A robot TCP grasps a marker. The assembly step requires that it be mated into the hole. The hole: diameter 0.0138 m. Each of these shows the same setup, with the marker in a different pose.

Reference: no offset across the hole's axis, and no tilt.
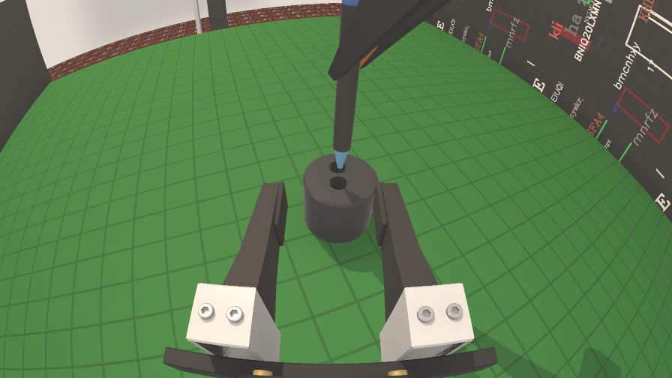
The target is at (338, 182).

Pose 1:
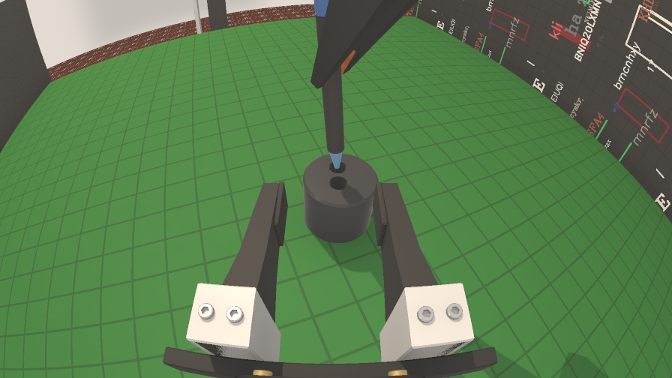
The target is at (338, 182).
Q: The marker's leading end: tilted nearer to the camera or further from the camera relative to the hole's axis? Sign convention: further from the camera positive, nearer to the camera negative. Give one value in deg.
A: 2

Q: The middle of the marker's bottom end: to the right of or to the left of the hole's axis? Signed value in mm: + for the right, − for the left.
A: -1.5

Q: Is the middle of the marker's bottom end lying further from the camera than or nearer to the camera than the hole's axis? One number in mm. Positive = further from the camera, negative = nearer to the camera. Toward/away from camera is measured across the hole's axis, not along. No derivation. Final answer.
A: 6.7

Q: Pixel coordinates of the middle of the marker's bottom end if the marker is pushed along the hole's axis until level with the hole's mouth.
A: (336, 176)

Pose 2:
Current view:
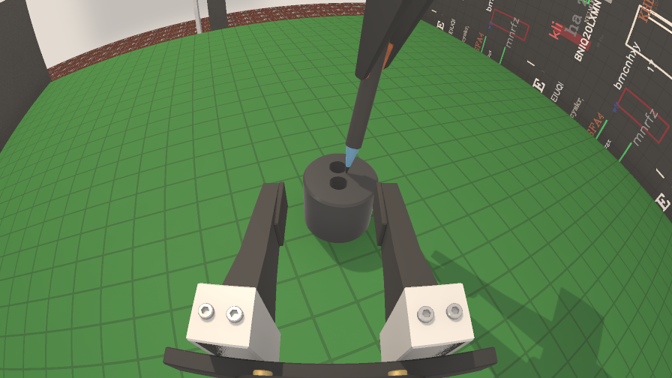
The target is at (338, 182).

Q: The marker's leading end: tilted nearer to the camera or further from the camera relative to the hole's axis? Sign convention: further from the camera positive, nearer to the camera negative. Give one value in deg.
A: -12

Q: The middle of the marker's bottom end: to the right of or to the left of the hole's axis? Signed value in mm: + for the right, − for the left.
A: 5.0

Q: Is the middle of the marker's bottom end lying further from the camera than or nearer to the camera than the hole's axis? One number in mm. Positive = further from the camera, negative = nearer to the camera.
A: 11.4

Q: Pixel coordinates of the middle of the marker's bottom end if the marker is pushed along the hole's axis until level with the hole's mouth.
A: (346, 173)

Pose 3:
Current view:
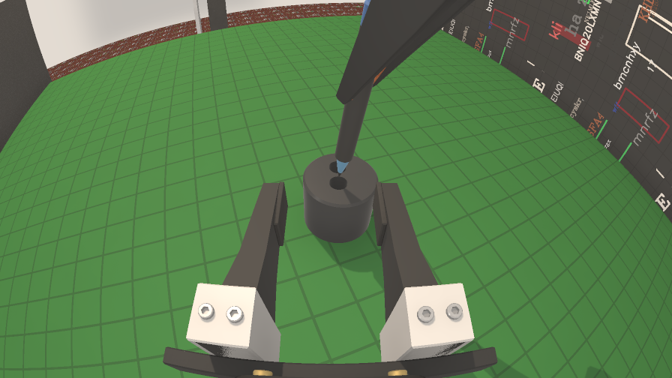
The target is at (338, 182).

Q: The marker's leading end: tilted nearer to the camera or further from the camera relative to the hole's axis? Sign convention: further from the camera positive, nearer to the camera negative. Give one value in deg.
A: 11

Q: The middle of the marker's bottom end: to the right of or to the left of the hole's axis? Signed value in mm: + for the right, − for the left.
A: 0.0

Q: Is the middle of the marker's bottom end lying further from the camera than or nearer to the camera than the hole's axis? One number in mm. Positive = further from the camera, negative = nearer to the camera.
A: 0.0

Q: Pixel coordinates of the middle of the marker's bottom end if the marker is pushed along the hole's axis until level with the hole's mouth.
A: (338, 182)

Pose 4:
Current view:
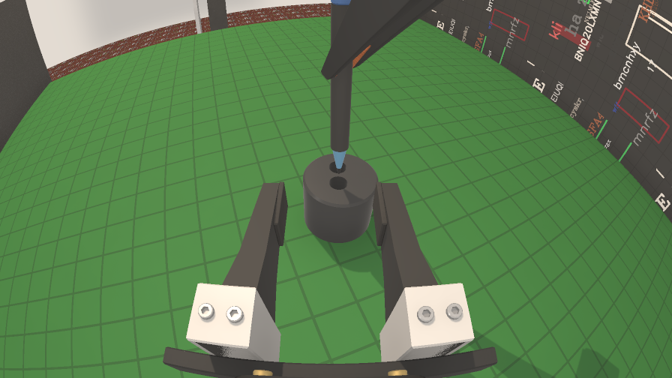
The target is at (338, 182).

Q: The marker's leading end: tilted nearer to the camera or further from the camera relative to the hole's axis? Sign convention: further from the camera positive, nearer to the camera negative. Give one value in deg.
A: -1

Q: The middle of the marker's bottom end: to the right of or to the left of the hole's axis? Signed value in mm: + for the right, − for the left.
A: -0.4

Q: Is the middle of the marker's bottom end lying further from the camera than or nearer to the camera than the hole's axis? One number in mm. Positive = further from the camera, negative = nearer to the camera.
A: -0.5

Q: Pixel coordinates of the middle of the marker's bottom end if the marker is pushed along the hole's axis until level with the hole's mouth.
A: (337, 183)
